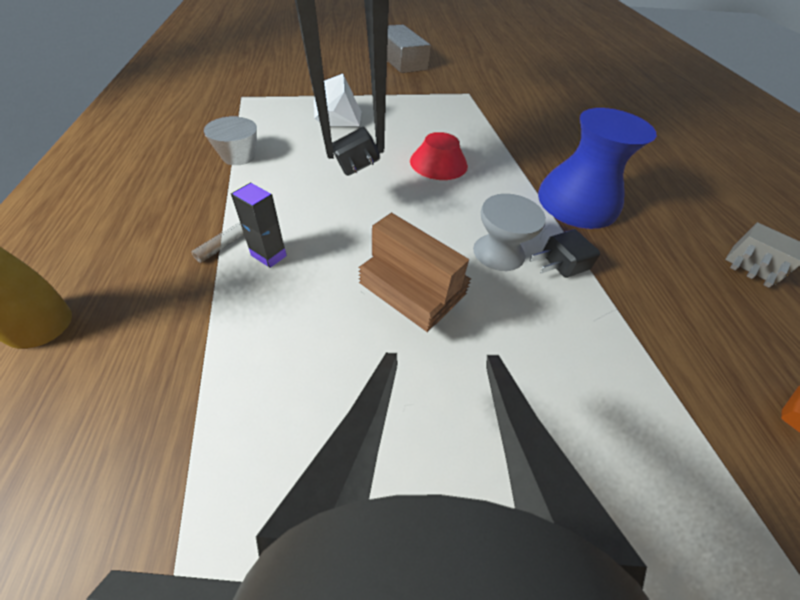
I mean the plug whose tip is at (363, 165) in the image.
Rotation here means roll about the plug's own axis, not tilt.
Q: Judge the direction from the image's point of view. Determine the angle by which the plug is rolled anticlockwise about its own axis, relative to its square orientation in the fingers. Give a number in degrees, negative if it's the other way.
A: 21
